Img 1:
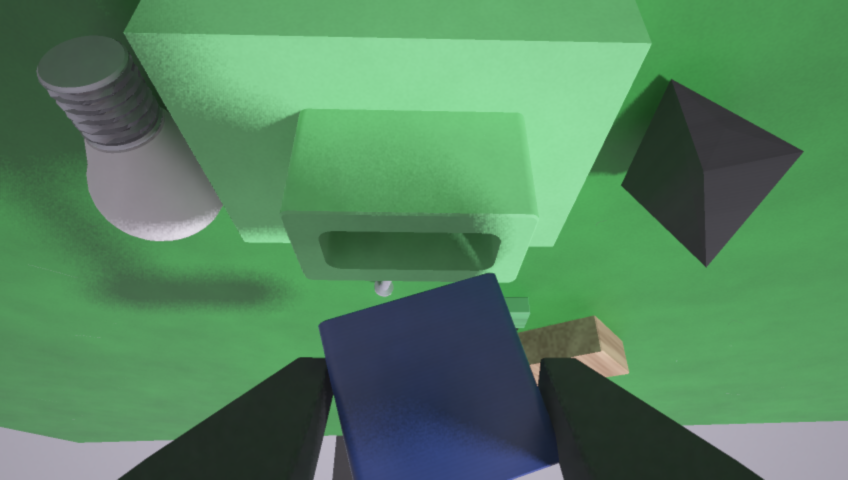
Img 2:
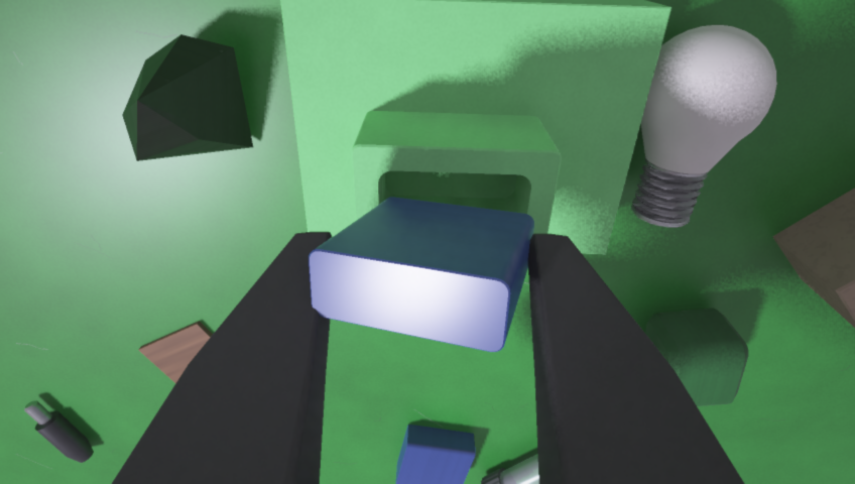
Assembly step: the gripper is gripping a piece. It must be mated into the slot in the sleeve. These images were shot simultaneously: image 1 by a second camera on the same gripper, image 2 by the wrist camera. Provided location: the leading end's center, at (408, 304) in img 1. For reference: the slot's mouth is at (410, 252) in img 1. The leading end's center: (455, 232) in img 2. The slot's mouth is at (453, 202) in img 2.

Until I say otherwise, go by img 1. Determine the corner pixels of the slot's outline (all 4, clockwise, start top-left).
(315, 230), (503, 233), (492, 271), (327, 268)

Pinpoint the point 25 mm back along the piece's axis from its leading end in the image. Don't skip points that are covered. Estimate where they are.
(452, 450)

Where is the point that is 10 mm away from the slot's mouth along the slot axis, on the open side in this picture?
(408, 299)

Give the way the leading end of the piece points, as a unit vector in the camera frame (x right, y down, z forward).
[-0.29, -0.89, 0.35]

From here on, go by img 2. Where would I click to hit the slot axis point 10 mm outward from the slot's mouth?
(455, 224)

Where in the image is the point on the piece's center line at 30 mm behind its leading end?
(404, 297)

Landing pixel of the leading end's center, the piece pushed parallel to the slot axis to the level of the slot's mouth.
(453, 206)

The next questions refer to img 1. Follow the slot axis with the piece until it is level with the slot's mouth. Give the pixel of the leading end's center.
(409, 249)

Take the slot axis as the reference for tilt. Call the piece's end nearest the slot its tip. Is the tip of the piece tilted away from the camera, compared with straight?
No

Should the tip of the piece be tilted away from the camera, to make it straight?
Yes

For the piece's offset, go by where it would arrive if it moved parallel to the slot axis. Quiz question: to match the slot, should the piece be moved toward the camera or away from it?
Away from it

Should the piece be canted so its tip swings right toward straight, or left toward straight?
Right

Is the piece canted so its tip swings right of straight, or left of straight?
Left

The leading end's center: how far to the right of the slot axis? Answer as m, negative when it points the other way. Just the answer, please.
0.0000
